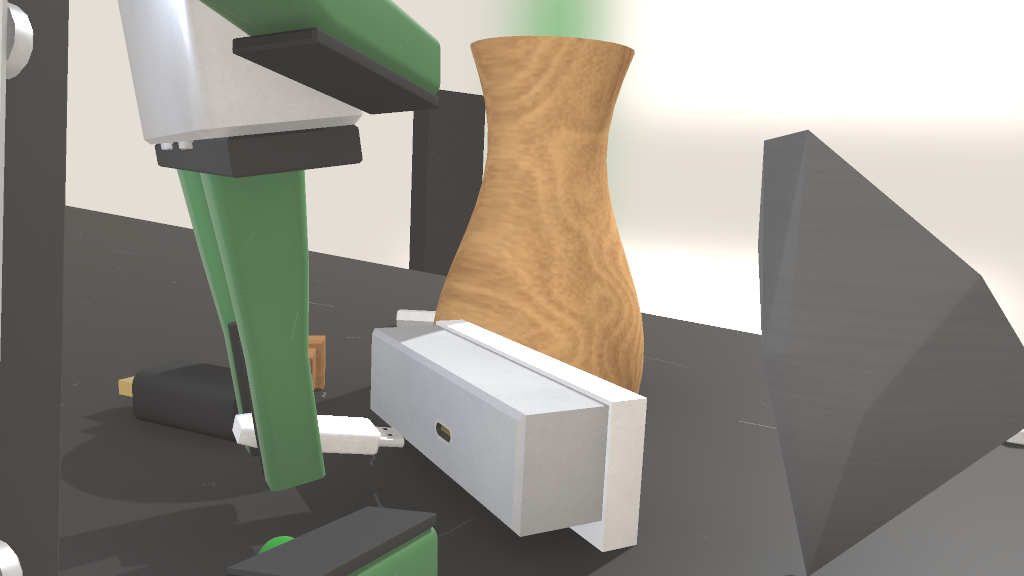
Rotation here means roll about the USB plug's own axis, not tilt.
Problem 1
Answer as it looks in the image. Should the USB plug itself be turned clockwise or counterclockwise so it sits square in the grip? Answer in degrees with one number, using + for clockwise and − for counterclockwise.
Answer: -5
